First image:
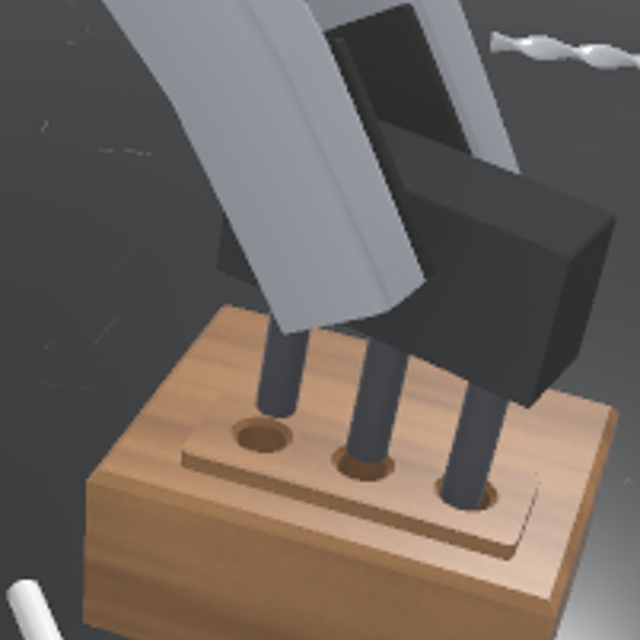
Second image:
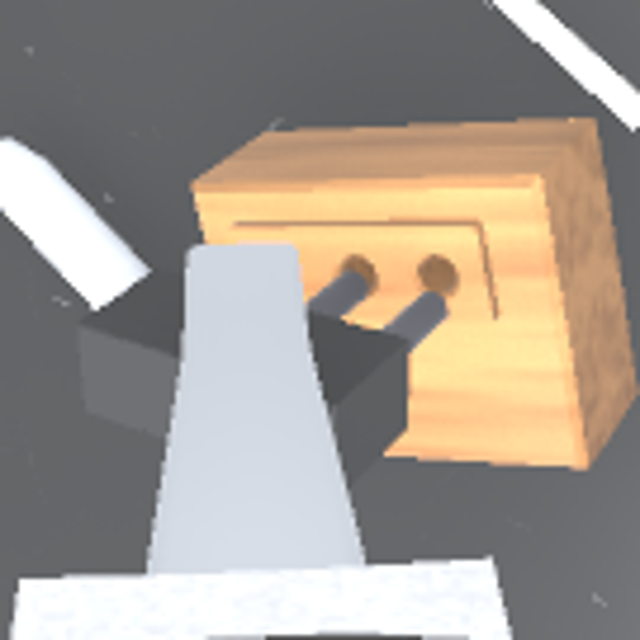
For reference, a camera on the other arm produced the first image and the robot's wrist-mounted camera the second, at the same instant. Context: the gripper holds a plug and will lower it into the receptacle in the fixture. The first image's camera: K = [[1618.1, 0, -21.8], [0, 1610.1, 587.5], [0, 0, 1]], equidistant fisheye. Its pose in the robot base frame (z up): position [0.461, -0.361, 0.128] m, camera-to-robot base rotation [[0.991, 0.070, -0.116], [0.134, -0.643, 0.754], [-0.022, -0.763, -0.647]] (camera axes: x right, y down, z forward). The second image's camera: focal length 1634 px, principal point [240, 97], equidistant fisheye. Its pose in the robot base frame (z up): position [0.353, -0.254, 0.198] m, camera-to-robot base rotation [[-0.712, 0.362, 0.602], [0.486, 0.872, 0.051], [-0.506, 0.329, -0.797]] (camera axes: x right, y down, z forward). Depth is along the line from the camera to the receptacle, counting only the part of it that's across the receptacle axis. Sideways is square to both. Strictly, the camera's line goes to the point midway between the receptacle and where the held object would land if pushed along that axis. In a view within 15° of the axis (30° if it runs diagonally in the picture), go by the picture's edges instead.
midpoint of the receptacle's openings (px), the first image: [363, 462]
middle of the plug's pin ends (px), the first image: [366, 450]
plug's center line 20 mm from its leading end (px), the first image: [399, 297]
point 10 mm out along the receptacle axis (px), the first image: [373, 387]
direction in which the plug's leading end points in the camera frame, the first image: [-0.03, 0.74, 0.67]
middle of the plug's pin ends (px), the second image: [353, 286]
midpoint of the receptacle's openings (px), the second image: [355, 275]
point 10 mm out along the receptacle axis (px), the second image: [320, 307]
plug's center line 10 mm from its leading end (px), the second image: [314, 318]
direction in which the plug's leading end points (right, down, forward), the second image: [0.56, -0.33, 0.76]
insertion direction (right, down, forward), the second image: [0.51, -0.33, 0.80]
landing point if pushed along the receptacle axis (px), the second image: [356, 283]
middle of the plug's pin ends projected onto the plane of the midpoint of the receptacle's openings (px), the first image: [365, 457]

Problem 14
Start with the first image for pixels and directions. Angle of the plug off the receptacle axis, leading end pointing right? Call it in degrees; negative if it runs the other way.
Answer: -3

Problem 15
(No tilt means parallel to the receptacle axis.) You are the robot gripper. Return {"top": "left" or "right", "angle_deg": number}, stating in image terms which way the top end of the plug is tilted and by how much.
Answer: {"top": "right", "angle_deg": 3}

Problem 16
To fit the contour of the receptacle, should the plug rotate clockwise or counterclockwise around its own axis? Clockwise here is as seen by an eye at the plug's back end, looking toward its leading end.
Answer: counterclockwise

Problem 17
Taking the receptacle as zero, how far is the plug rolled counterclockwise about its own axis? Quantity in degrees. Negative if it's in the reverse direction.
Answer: -12
